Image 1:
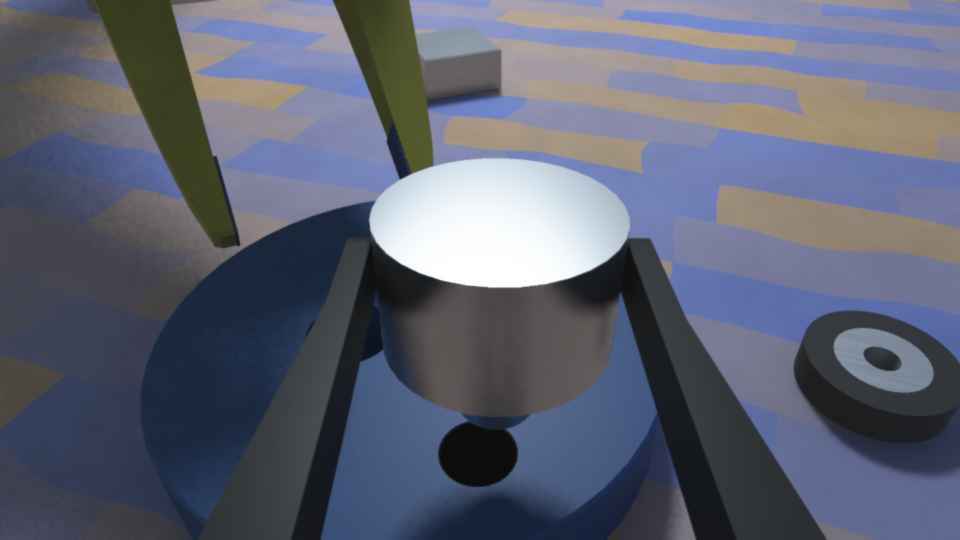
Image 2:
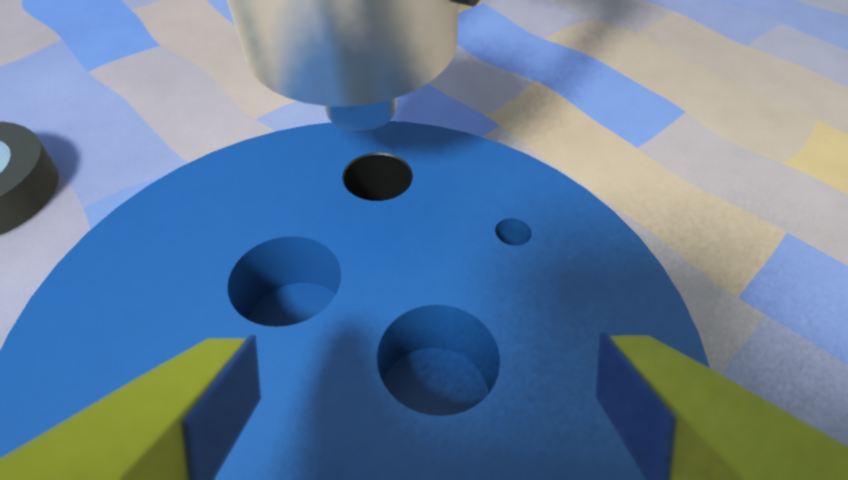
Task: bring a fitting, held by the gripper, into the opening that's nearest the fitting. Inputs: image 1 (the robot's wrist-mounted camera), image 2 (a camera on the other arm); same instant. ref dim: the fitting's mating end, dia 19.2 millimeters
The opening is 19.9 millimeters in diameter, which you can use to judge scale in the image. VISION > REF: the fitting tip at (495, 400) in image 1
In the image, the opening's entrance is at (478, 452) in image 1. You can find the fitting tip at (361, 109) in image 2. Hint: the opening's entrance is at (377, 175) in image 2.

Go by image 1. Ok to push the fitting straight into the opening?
No. Tilt the fitting's back end 3.7° toward the viewer, pivoting on its lower end. Shift the fitting 4.6 mm to the left and 1.3 mm away from the viewer. Then push it straight in.
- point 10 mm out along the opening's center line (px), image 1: (477, 427)
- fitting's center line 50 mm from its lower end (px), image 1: (499, 217)
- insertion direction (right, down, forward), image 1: [0.02, 0.80, 0.60]
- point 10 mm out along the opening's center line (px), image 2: (376, 149)
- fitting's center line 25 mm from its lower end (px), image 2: (350, 23)
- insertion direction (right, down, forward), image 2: [-0.03, 0.65, 0.76]
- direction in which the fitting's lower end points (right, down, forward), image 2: [0.02, 0.61, 0.79]
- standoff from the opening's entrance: 21.3 mm
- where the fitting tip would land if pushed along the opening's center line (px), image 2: (366, 168)
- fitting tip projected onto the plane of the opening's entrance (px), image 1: (496, 455)
